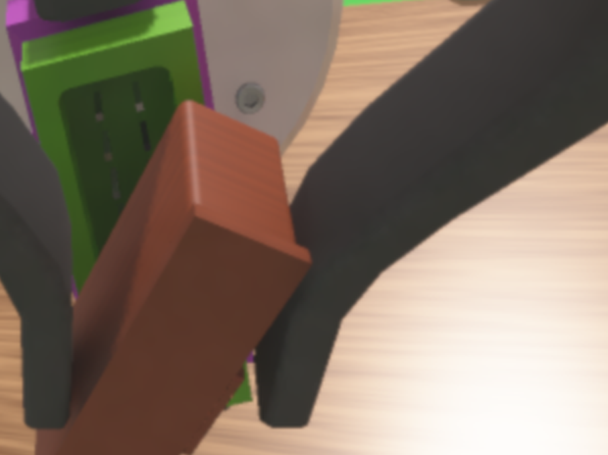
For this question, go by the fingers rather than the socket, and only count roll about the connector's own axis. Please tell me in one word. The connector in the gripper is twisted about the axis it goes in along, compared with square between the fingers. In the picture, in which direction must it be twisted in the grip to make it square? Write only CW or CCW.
CCW

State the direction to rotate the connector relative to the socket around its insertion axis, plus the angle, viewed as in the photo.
counterclockwise, 37°

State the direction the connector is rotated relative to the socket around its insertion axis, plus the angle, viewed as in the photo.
clockwise, 37°

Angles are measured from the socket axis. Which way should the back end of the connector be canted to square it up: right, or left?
It should be canted right.

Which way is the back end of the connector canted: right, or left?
It's canted left.

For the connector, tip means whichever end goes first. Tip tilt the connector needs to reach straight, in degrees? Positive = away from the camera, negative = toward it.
+9°

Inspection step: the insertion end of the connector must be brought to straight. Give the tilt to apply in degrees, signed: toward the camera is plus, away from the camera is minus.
-9°
